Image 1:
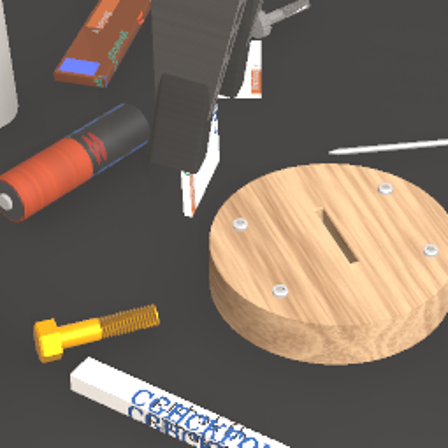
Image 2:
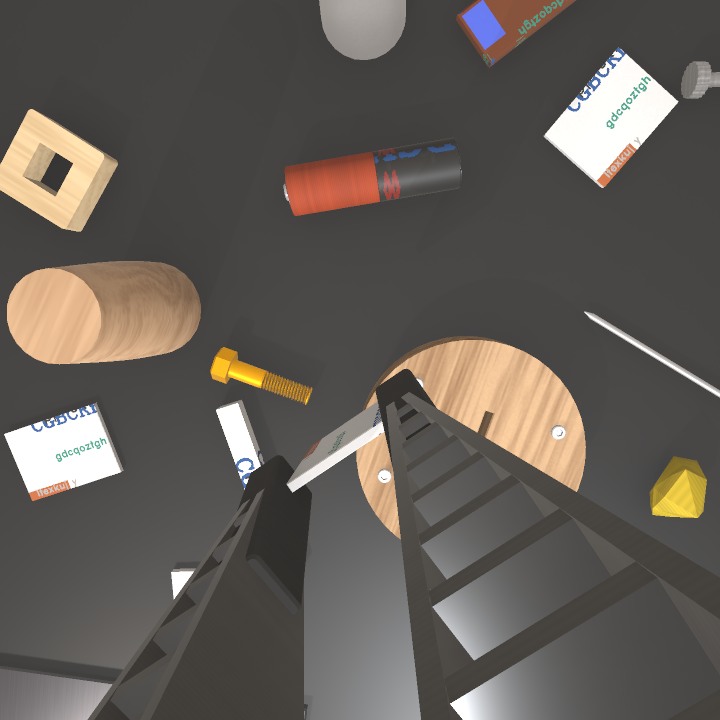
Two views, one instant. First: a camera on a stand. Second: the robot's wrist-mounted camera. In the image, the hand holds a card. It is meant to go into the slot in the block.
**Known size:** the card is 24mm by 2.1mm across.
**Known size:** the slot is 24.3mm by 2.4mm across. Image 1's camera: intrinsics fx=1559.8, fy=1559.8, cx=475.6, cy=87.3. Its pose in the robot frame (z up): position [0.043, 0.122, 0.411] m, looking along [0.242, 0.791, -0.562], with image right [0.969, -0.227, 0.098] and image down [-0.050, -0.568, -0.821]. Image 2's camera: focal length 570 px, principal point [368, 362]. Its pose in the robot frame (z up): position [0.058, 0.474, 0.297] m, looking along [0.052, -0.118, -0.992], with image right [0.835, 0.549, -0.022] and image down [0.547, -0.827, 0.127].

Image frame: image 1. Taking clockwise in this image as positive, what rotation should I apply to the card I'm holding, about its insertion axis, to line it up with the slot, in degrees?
-37°

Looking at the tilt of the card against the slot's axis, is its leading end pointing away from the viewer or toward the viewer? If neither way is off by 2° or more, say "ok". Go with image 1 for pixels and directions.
ok

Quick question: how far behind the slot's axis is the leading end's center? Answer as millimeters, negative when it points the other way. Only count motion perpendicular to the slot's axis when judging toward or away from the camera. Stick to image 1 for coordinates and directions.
-12.8

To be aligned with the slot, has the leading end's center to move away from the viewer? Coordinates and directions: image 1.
yes

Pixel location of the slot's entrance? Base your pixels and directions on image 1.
[336, 234]

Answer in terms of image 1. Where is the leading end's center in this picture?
[202, 187]

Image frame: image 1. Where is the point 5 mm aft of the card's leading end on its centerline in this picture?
[201, 172]

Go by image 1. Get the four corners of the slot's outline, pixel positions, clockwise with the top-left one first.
[315, 209], [322, 207], [358, 260], [350, 262]

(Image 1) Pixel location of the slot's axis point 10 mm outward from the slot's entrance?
[338, 206]

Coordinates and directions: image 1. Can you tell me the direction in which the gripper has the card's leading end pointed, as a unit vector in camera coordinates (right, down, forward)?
[-0.05, 0.82, 0.58]

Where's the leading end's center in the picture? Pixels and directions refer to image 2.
[353, 422]

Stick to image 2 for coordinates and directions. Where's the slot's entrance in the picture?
[475, 449]

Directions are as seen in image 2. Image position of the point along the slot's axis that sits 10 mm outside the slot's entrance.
[481, 459]

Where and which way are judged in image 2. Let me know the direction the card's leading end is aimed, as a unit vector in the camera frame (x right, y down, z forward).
[0.07, -0.10, 0.99]

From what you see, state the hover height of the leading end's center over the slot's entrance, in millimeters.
25.7 mm

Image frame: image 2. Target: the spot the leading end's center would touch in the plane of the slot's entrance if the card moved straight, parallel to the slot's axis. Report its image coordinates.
[357, 402]

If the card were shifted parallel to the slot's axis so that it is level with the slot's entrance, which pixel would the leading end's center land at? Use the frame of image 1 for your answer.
[202, 262]

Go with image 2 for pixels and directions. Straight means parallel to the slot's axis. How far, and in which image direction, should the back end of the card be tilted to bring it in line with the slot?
3° to the right

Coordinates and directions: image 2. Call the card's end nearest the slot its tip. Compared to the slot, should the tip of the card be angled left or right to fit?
Left.
